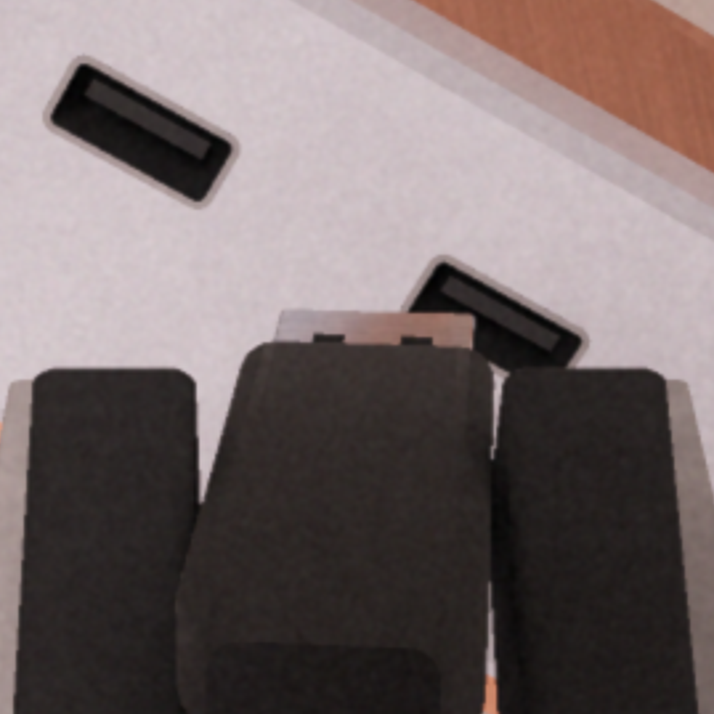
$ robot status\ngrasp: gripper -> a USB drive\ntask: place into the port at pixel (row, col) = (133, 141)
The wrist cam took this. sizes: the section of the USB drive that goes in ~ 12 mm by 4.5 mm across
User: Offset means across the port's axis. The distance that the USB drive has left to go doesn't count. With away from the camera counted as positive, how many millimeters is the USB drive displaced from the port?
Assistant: 3.7 mm

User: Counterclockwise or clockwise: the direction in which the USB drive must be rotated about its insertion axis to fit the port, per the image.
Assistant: clockwise

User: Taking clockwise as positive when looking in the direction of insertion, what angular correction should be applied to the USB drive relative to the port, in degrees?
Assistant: 29.9°

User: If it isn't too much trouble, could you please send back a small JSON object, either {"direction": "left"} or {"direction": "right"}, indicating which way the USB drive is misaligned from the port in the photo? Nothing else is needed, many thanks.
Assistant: {"direction": "right"}

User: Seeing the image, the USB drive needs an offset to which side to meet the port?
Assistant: The left

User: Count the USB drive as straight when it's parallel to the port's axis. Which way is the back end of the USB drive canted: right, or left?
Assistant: It's canted left.

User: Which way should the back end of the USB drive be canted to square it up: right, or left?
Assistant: It should be canted right.

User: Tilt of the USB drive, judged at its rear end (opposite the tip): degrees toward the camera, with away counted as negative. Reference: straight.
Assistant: 2.1°
